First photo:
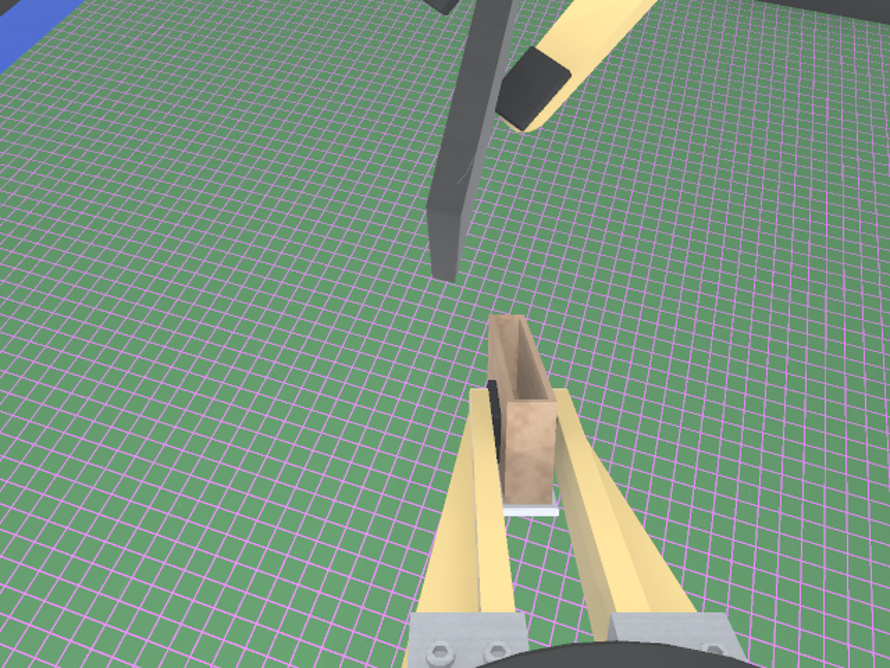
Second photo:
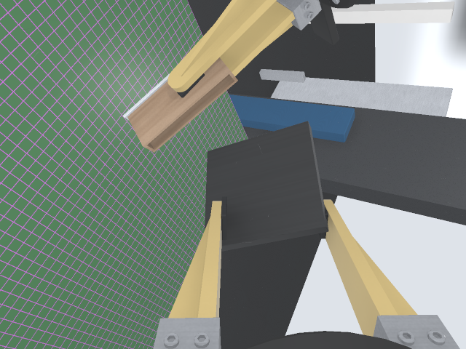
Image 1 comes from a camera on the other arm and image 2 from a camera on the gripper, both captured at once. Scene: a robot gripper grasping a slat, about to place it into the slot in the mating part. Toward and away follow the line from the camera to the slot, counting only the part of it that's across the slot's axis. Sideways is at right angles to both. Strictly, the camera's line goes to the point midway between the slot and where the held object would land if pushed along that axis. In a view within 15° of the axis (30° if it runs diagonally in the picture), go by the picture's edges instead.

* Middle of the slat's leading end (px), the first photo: (443, 253)
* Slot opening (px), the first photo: (517, 350)
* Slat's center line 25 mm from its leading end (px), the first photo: (469, 143)
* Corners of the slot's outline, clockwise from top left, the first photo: (494, 316), (519, 316), (548, 399), (514, 399)
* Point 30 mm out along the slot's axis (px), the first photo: (521, 232)
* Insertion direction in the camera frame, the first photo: [0.00, 0.95, 0.31]
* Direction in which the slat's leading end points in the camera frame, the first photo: [-0.23, 0.97, -0.12]
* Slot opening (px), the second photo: (190, 113)
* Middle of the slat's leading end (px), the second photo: (257, 139)
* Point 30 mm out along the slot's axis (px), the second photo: (215, 151)
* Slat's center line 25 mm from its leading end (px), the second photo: (259, 178)
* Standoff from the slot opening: 29.1 mm
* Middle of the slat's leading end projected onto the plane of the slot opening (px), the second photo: (231, 105)
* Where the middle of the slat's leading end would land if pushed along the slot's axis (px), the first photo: (443, 380)
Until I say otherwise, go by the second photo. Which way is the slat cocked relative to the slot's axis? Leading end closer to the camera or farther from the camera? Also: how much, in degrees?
11° farther
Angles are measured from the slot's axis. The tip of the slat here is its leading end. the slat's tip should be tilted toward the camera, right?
yes
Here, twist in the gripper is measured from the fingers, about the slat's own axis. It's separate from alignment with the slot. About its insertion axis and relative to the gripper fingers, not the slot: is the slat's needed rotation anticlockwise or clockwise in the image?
clockwise
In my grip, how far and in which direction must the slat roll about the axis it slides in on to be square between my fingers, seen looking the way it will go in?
25° clockwise
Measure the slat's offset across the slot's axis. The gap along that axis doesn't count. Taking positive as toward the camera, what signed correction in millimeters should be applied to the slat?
+15.9 mm
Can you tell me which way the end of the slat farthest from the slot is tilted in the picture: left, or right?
Left
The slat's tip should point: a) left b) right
a
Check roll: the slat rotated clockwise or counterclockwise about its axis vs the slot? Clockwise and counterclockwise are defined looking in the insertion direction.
Clockwise
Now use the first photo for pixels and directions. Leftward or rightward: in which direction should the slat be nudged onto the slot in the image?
Rightward
